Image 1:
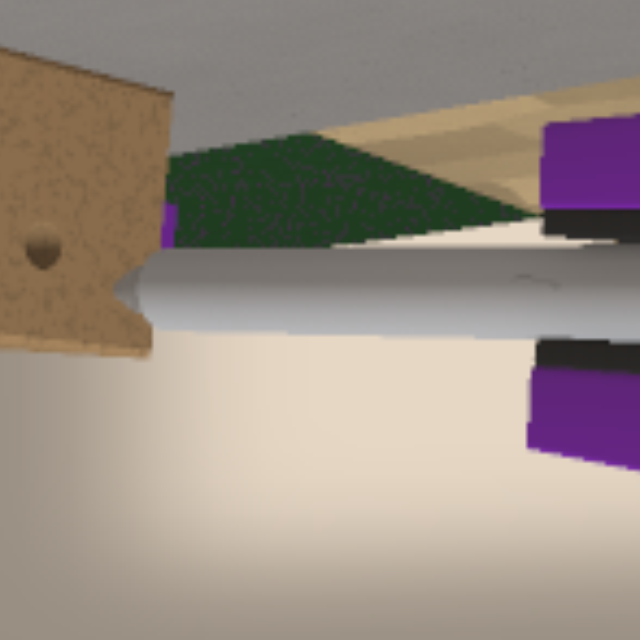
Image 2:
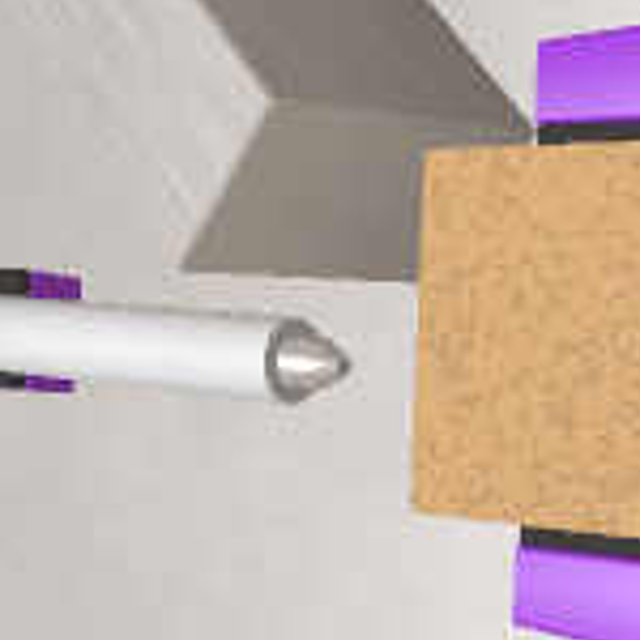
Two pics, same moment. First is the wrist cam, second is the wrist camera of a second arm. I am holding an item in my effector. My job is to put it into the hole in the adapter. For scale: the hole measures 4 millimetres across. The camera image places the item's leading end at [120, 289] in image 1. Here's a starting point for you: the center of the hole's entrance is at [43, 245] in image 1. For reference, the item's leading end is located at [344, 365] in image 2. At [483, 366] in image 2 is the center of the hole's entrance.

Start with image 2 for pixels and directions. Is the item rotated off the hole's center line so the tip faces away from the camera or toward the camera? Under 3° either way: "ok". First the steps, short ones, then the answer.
Tip at [344, 365]
30 mm back along its center line: [70, 340]
If it were straight, that would be at [63, 350]
The difference has a component of 5.9 px away from the camera
At about 9.33 px/mm, that's 5.9 / 9.33 = 0.6 mm
Its back end leans asin(0.6 / 30) = 1° that way, so its tip points toward the camera
So: ok
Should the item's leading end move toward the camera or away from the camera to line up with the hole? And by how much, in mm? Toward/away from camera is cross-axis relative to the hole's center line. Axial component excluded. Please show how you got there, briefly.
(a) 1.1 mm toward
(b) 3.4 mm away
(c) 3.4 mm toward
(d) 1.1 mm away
Image 2: tip at [344, 365], hole at [483, 366]
Image 1: tip at [120, 289], hole at [43, 245]
Let g be the gap along the axis, d the offset away from image 2's camera, and s the offset downward in image 2
s ≈ 0.5 mm
In image 2 it looks 9.9 mm out along the axis: 0.81 g - 0.59 d = 9.9
In image 1 it looks 3.4 mm across the axis (down is positive): -1.0 d - 0.09 s = 3.4
Solving: g = 9.7 mm, d = -3.4 mm
So: b
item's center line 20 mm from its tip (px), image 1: [319, 291]
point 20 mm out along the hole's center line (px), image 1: [223, 248]
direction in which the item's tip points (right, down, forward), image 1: [-0.81, -0.03, 0.58]
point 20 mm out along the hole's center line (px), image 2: [272, 355]
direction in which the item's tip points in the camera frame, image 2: [0.76, 0.10, -0.64]
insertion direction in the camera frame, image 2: [0.78, 0.08, -0.62]
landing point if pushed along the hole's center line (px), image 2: [452, 371]
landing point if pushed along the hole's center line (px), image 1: [35, 287]
